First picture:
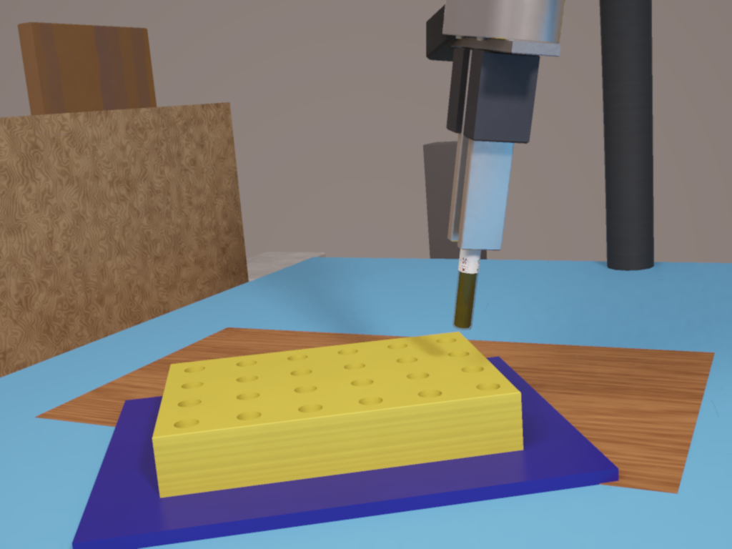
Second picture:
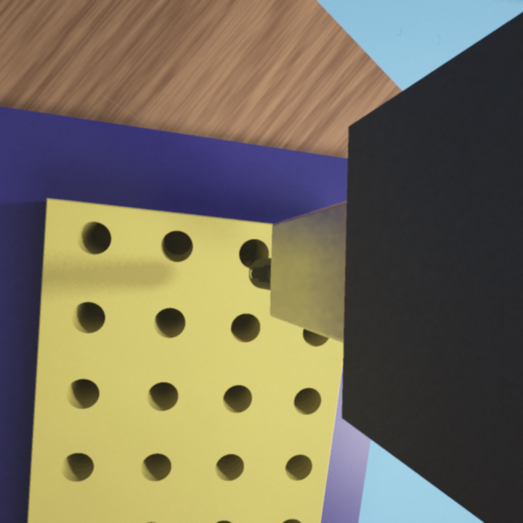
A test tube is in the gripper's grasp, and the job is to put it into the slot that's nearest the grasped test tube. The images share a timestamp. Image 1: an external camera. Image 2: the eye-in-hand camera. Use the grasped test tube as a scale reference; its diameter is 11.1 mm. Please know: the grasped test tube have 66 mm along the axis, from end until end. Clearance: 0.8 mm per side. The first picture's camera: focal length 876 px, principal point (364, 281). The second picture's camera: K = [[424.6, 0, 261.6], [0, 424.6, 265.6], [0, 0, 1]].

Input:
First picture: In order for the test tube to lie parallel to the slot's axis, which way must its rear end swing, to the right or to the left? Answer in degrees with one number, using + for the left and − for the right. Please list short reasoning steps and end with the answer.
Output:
Leading end at (462, 327)
30 mm back along its center line: (467, 275)
If it were straight, that would be at (459, 274)
The difference has a component of 8.5 px to the right
At about 1.82 px/mm, that's 8.5 / 1.82 = 4.7 mm
Its rear end leans asin(4.7 / 30) = 9° that way, so its leading end points to the left
Answer: 9
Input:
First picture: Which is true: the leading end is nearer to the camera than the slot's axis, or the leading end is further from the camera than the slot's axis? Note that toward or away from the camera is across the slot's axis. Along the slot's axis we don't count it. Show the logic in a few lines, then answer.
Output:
Leading end at (462, 327), slot at (472, 369)
Gap along the axis ≈ 25.1 mm
Pushed straight in, it lands at (464, 370)
Its miss has a component of 0.4 px nearer to the camera
Scale that way ≈ 0.55 px/mm
Offset = 0.4 / 0.55 = 0.7 mm
Answer: nearer
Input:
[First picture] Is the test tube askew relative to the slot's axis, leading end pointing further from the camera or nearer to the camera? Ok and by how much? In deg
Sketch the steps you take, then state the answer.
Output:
If it were straight, the test tube would be seen about 75° from end-on
It's seen about 72° from end-on
Its rear end leans 75 - 72 = 3° nearer to the camera, so its leading end points further from the camera
Answer: 3 degrees further
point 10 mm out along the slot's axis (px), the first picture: (471, 352)
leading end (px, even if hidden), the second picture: (262, 273)
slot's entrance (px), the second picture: (254, 254)
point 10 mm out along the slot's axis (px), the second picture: (258, 256)
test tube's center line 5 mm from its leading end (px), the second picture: (266, 273)
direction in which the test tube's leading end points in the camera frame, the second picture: [-0.28, 0.00, 0.96]
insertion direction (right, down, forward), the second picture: [-0.18, -0.13, 0.98]
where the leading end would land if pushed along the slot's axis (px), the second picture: (251, 265)
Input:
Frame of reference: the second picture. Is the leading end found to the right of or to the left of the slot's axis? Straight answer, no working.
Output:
left
